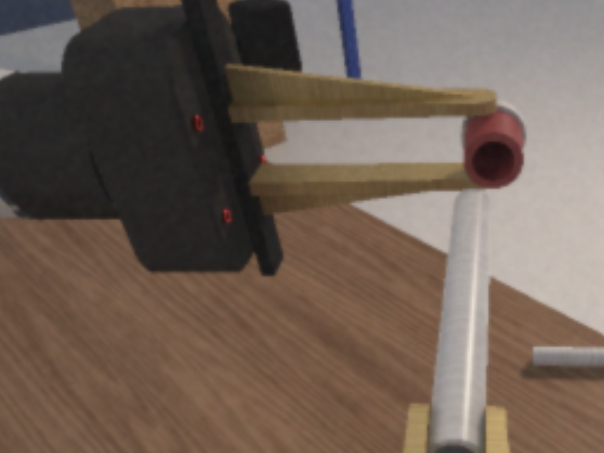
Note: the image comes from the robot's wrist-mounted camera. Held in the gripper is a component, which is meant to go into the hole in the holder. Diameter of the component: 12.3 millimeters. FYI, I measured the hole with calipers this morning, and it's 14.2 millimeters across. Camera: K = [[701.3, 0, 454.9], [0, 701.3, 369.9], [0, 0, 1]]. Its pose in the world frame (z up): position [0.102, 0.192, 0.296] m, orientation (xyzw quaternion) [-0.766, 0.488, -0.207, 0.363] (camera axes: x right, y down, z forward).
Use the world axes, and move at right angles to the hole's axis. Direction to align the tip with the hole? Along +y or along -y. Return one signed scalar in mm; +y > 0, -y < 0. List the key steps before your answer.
Move right ≈ 6.8 mm, along [0.40, -0.91, -0.02]
Move to the far side ≈ -8.2 mm, along [0.01, 0.03, -1.00]
y: 6.8 × -0.91 + -8.2 × 0.03 = -6.4 mm
So: -6.4
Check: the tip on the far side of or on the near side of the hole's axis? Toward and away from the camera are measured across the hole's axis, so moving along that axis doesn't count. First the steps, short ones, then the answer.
Tip at [472, 206], hole at [493, 161]
Gap along the axis ≈ 15.1 mm
Pushed straight in, it lands at [473, 184]
Its miss has a component of 22.6 px to the far side
Scale that way ≈ 2.75 px/mm
Offset = 22.6 / 2.75 = 8.2 mm
So: far side
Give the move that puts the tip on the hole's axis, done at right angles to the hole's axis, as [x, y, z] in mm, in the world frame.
[2.6, -6.5, 8.0]
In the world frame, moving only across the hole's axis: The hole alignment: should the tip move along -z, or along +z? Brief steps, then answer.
Move right ≈ 6.8 mm, along [0.40, -0.91, -0.02]
Move to the far side ≈ -8.2 mm, along [0.01, 0.03, -1.00]
z: 6.8 × -0.02 + -8.2 × -1.0 = 8.1 mm
So: +z
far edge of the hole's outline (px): [493, 181]
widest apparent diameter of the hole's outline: 43 px
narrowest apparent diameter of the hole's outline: 40 px
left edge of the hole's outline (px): [472, 161]
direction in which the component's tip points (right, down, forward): [0.05, -0.67, 0.74]
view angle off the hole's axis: 26°
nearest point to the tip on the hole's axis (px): [493, 182]
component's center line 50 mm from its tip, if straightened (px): [469, 297]
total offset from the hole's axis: 10.6 mm
